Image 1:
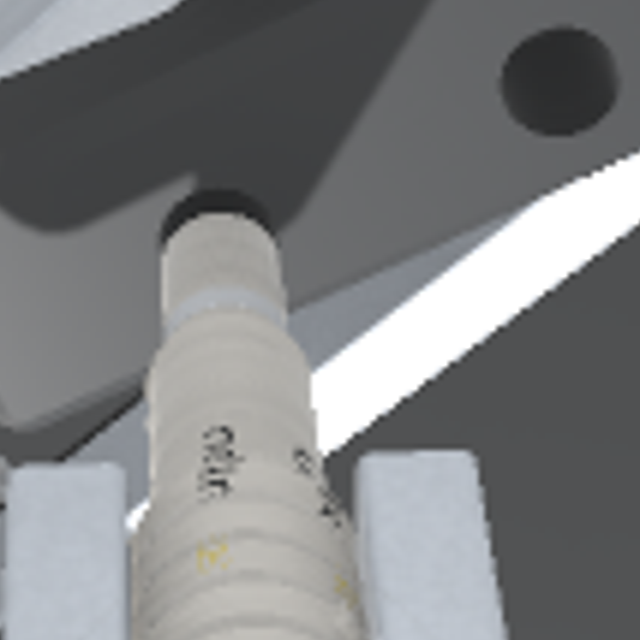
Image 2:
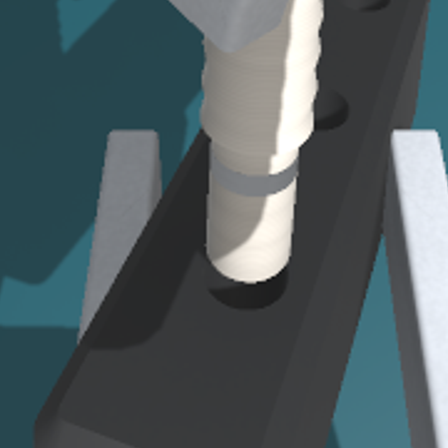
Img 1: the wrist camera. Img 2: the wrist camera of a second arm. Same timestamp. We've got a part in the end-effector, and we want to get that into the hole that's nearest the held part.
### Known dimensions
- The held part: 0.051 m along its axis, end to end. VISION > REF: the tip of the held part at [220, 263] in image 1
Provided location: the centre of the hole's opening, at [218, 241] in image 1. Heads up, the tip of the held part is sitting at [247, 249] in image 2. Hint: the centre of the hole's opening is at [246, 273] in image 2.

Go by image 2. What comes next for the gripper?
It's lined up and straight, so push it straight in.
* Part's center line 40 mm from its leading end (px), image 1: [247, 623]
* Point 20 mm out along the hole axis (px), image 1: [229, 393]
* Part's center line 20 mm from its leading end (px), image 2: [259, 82]
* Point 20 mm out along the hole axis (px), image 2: [257, 110]
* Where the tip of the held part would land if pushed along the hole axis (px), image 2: [246, 273]
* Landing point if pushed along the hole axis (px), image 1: [218, 241]
